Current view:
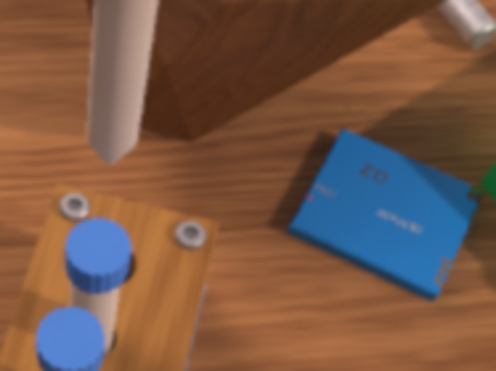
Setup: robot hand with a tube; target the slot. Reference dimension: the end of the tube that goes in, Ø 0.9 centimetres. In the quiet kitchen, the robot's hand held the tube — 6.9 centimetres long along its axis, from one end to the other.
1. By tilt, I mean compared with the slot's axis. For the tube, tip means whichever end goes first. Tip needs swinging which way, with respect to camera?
Toward the camera.
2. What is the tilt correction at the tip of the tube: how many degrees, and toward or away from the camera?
2° toward the camera
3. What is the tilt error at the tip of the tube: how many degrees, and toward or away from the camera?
2° away from the camera
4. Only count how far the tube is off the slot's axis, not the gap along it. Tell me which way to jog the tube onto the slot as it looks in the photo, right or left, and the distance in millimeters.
Right, 2.6 millimeters
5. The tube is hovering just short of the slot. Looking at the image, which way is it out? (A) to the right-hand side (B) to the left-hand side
B
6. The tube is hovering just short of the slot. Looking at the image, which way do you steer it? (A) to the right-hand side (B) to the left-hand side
A
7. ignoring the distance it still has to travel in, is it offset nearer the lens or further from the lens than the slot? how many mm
further from the lens, 2.4 mm
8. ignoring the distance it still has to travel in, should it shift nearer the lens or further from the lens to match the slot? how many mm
nearer the lens, 2.4 mm
